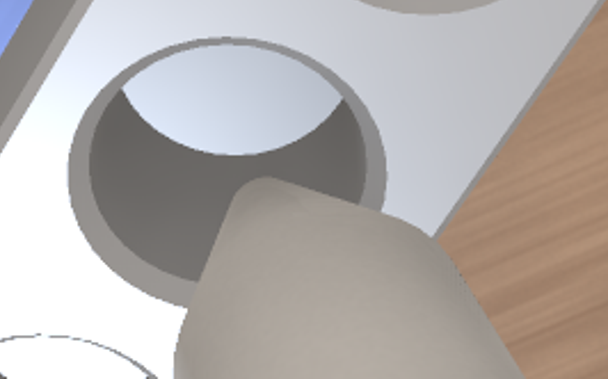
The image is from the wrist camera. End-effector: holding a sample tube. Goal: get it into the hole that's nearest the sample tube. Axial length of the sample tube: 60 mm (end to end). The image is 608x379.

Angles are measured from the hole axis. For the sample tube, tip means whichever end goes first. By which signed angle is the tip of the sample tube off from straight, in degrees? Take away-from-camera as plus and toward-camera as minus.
+4.7°
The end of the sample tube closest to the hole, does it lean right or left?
It leans left.
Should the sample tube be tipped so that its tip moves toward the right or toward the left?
Its tip should move toward the right.
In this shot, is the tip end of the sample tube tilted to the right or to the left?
It's tilted to the left.
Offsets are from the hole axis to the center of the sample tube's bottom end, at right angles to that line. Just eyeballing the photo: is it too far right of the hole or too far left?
It's too far right.
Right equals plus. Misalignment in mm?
3.7 mm
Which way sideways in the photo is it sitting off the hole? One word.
right
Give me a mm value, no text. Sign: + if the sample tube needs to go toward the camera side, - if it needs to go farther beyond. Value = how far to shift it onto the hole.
2.6
